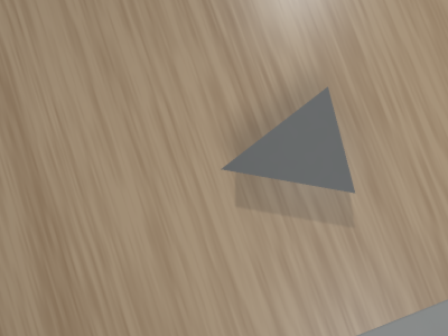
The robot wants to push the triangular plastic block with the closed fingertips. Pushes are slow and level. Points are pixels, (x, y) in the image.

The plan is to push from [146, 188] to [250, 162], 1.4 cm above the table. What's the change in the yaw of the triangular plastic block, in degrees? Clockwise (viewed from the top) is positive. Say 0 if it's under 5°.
0
